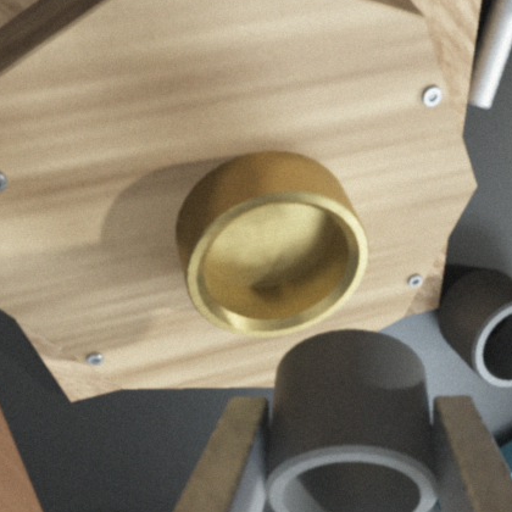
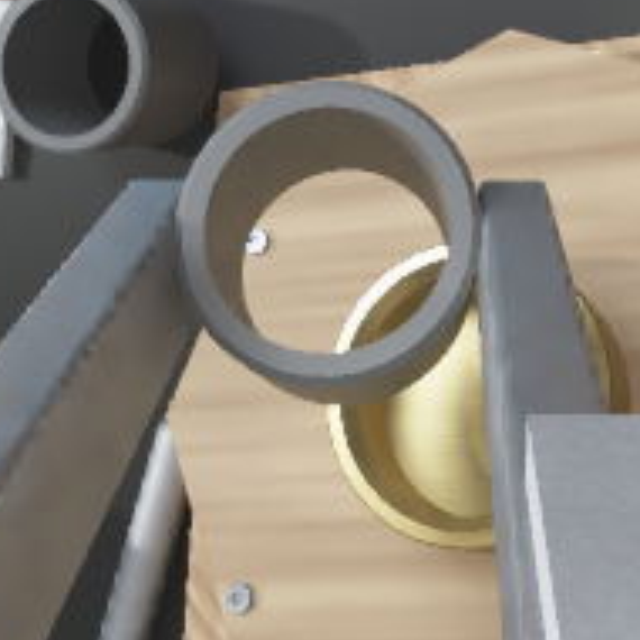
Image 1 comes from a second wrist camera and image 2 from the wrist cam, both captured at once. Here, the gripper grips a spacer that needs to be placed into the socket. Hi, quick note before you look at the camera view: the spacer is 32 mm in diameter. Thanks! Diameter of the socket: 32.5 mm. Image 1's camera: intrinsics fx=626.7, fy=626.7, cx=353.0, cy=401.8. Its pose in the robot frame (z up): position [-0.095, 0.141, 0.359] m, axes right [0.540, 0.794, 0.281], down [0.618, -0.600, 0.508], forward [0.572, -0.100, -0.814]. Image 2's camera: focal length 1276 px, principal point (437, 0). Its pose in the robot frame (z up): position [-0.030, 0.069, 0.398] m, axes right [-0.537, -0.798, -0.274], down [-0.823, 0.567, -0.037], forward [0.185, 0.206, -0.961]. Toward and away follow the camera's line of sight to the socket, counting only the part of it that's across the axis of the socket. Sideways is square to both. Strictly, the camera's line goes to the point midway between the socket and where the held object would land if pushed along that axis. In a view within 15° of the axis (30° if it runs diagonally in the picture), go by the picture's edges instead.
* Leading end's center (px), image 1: (350, 382)
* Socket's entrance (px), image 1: (281, 272)
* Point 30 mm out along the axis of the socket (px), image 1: (319, 376)
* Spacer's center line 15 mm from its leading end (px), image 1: (351, 440)
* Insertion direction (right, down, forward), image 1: [-0.31, -0.78, 0.55]
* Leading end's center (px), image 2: (345, 271)
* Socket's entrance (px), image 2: (464, 387)
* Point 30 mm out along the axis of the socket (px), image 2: (390, 350)
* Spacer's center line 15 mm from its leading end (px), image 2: (336, 248)
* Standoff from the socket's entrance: 26 mm
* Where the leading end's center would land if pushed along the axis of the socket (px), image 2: (411, 311)
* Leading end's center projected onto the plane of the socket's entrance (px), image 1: (317, 299)
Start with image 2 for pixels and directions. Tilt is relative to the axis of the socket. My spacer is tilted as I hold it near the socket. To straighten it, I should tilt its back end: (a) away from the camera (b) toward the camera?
a
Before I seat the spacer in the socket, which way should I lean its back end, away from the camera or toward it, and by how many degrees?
Away from the camera, by 17 degrees.
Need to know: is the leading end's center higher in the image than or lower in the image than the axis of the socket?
Higher
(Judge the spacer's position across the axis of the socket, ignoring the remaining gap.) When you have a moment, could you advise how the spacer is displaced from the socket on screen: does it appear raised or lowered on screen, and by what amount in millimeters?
Raised, 5 mm
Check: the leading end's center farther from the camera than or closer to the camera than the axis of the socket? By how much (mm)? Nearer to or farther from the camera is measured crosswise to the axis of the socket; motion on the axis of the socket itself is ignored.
12 mm farther
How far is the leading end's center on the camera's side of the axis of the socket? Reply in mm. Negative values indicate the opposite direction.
-12
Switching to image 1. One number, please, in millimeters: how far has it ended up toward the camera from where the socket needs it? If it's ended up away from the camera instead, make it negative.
-12 mm
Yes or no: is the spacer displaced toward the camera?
No
